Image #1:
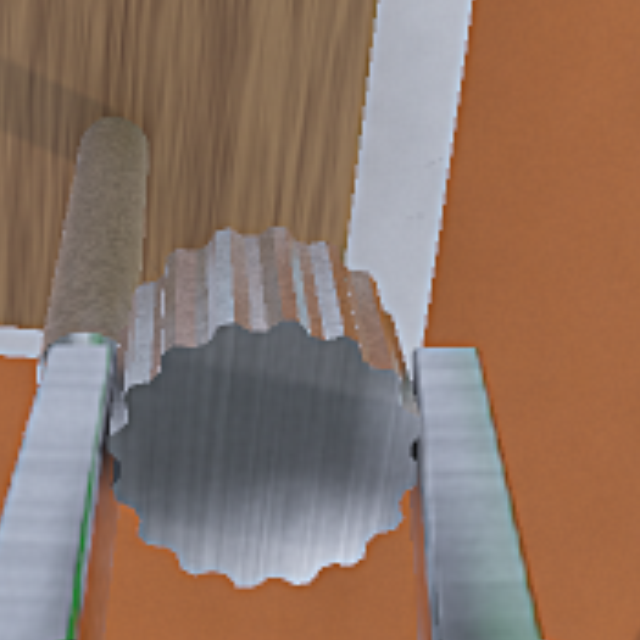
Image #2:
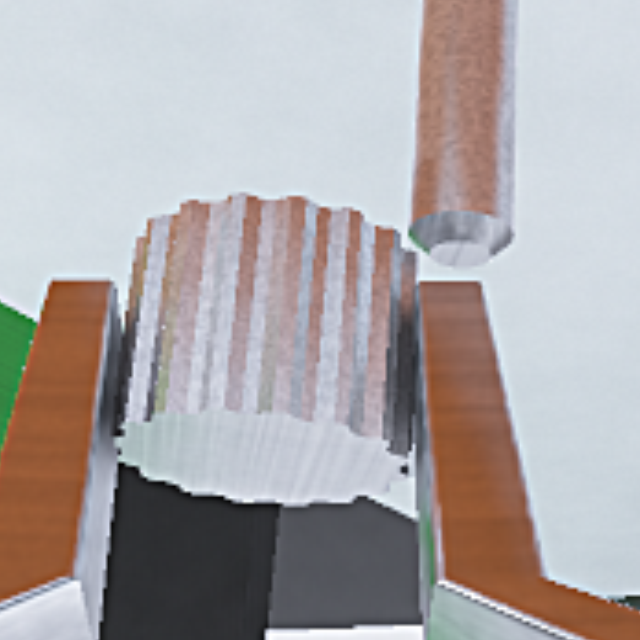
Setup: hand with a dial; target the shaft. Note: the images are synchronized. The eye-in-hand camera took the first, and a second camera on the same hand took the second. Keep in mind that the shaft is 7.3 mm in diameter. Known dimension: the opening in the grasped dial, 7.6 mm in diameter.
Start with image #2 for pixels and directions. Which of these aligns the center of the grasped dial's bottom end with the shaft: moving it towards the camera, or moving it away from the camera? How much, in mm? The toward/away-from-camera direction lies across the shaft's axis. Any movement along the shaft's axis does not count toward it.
2 mm towards
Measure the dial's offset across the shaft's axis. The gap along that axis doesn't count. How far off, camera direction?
2 mm too far from the camera.
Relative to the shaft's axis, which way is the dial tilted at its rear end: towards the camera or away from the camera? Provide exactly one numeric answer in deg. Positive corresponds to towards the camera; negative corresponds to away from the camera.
1.1
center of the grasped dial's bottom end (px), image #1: (257,354)
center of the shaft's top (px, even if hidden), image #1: (84,386)
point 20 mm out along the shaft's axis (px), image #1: (67,538)
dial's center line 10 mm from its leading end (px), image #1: (263,424)
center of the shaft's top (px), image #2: (460,255)
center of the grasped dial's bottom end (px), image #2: (277,261)
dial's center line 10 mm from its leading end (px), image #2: (265,396)
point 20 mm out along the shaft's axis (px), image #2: (445,541)
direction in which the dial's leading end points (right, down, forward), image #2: [0.07, -0.82, 0.57]
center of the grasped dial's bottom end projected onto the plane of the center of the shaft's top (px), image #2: (278,256)
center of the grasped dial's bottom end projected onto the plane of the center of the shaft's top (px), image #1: (257,351)
